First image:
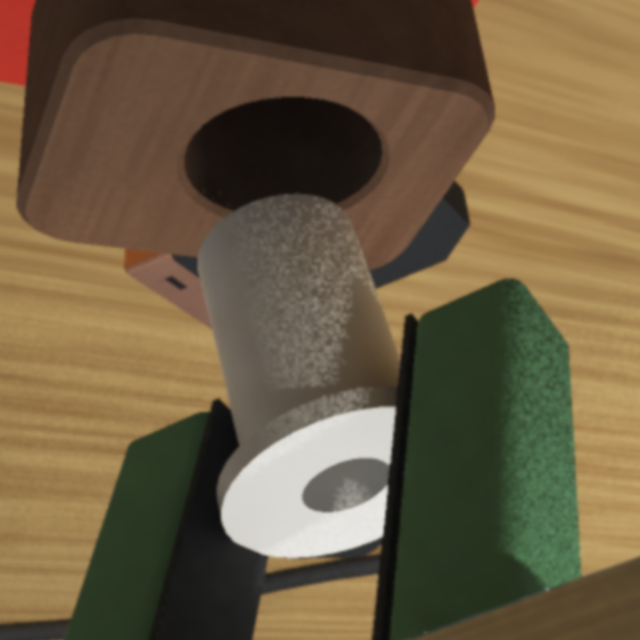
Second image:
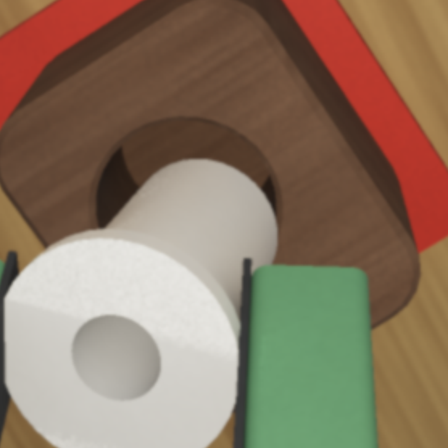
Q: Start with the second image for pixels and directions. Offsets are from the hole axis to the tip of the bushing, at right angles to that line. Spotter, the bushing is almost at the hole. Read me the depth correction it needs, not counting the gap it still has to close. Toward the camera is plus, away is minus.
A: -1.4 mm
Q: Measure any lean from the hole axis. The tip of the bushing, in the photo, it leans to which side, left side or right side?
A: right
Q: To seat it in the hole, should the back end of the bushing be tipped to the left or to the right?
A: right
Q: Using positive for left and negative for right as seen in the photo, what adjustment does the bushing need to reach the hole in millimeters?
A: +2.2 mm
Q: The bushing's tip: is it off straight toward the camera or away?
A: Toward, by 3.1°.
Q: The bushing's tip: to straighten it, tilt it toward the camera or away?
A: Away, by 3.1°.
